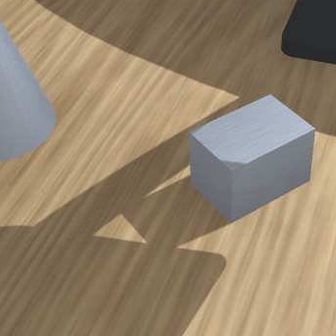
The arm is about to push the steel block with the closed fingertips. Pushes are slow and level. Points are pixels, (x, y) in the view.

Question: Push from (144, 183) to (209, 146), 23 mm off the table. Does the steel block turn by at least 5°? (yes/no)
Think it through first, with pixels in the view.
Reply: In the view, it goes mostly right.
The center of mass is at (251, 157). Projected to the push's height, it's at (251, 145).
The push's line passes above the center of mass.
Pushing right, above the center of mass, turns it clockwise.
Answer: yes
